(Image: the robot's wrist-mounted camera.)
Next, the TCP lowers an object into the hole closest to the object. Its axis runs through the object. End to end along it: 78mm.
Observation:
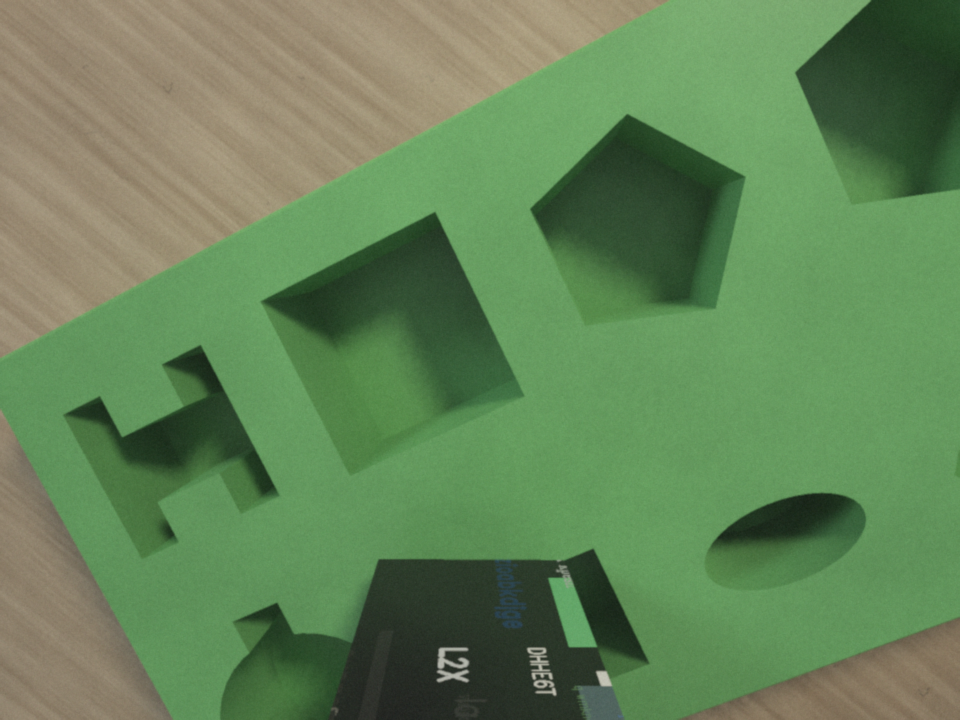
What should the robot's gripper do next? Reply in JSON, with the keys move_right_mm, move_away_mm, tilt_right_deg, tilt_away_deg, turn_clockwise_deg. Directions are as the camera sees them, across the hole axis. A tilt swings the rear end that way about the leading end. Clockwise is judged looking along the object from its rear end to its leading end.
{"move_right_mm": 12.9, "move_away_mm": 5.4, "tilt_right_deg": -7, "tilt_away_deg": 4, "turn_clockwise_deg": -27}
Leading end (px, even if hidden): (470, 620)
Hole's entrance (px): (536, 640)
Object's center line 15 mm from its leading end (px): (471, 660)
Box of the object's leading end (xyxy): [382, 561, 559, 677]
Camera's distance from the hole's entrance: 15.3 cm
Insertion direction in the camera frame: [0.11, -0.15, 0.98]
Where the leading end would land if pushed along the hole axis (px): (474, 602)
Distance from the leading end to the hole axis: 14 mm
